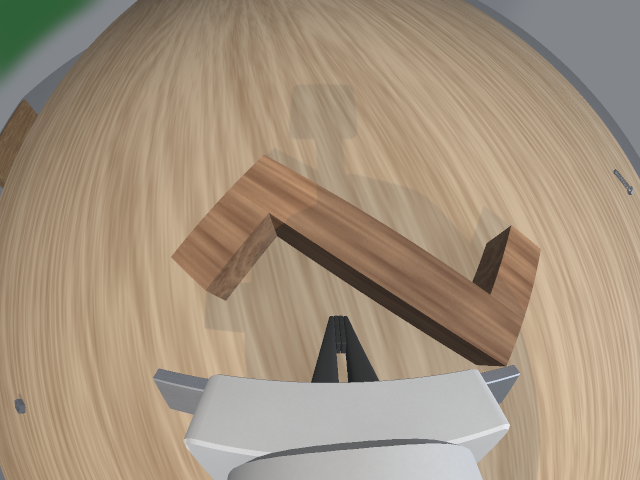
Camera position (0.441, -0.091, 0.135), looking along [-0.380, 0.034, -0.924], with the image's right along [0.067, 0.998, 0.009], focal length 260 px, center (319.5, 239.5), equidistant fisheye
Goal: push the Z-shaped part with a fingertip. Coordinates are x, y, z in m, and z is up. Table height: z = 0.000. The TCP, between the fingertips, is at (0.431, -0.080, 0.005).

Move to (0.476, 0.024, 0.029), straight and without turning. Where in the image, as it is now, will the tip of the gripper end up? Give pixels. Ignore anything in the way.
(541, 367)

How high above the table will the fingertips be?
0.029 m

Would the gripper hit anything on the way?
Yes
